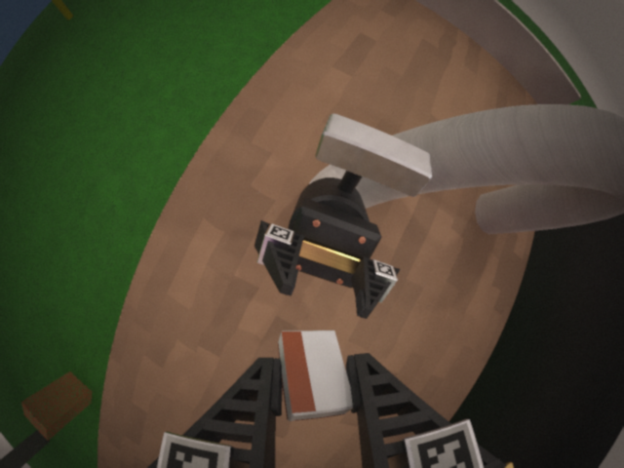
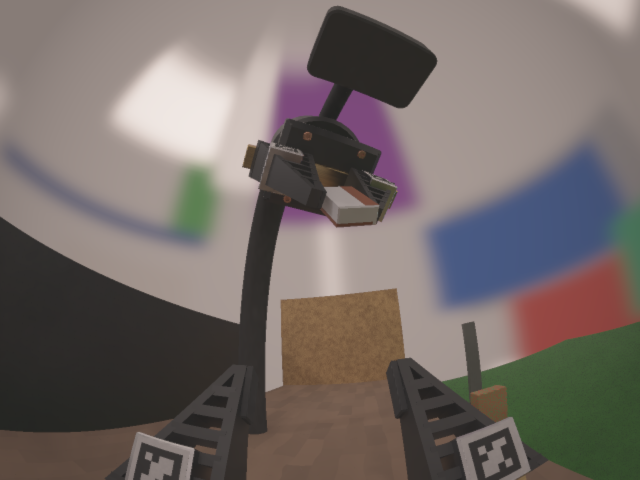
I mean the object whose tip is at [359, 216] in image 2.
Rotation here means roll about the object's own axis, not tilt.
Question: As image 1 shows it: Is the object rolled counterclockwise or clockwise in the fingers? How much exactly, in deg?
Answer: 15 deg clockwise
